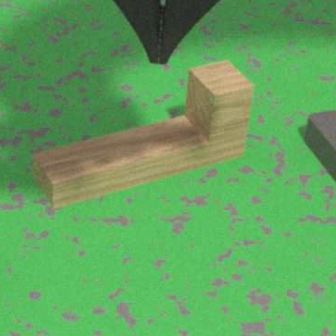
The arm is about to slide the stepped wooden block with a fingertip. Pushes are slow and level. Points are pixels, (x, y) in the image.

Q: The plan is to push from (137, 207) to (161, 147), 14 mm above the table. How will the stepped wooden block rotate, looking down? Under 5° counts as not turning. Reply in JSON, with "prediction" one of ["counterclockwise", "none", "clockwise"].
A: {"prediction": "clockwise"}
